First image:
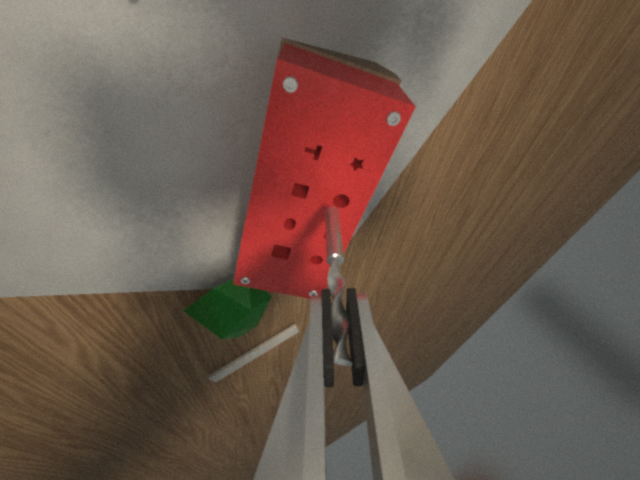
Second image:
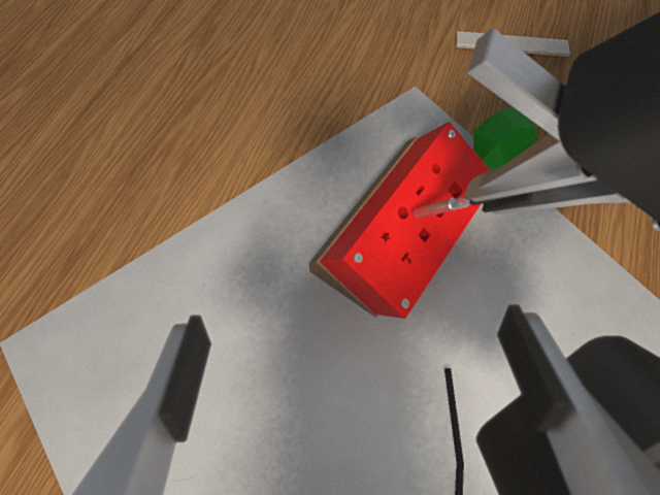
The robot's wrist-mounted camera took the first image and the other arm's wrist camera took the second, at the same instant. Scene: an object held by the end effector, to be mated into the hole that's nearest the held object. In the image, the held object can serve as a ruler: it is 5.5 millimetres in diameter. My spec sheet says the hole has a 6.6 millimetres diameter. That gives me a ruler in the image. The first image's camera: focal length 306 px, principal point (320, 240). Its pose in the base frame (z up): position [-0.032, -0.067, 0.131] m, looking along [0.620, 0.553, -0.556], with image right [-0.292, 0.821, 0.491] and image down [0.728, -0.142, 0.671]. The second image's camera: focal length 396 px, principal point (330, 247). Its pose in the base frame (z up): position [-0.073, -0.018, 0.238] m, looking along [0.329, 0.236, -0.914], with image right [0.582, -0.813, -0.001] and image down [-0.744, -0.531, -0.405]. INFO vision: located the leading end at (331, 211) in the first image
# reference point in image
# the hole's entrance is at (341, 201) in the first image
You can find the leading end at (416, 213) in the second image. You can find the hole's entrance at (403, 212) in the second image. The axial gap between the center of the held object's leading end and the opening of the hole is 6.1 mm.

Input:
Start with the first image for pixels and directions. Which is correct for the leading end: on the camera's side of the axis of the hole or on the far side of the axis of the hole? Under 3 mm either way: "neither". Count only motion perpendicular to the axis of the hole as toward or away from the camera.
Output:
neither
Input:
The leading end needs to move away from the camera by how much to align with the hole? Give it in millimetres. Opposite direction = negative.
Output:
0.0
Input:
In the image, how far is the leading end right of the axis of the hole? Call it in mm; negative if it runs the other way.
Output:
-4.1
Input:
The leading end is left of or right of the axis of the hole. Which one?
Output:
Left
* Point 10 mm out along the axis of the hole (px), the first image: (343, 216)
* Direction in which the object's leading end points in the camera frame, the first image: [-0.01, -0.65, 0.76]
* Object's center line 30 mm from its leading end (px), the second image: (458, 202)
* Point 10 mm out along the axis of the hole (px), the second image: (415, 209)
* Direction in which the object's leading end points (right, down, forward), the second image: [-0.41, 0.08, 0.91]
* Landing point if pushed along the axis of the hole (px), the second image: (409, 215)
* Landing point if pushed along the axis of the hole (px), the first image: (330, 202)
